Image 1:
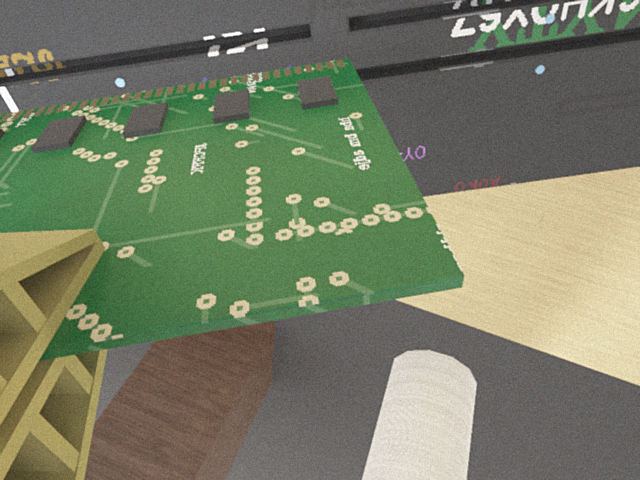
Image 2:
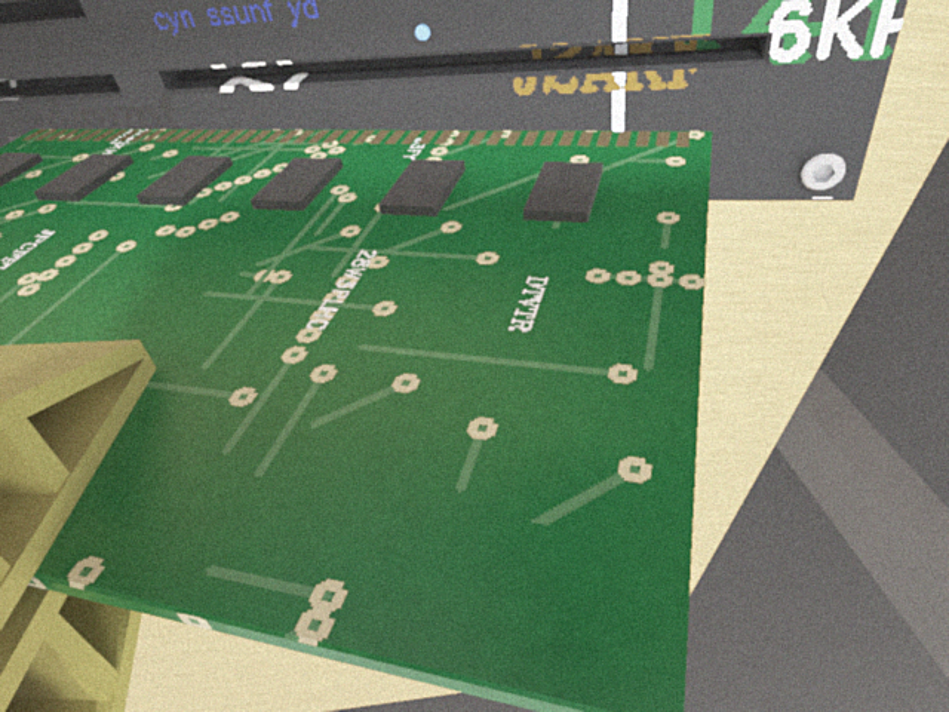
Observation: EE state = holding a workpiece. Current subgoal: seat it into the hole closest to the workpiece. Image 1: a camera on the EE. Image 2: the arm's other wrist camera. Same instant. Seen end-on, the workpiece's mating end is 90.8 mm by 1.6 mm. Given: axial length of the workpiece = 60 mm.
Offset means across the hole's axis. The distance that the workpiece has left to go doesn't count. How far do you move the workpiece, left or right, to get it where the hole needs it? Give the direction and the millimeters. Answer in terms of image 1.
6.9 mm left
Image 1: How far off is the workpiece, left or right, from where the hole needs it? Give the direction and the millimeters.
6.9 mm right
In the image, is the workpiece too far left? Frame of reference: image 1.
No
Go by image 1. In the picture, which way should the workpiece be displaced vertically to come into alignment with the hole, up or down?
Down
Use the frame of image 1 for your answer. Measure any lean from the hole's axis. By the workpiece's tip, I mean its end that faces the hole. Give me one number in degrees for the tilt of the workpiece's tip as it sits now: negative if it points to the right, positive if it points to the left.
+3°
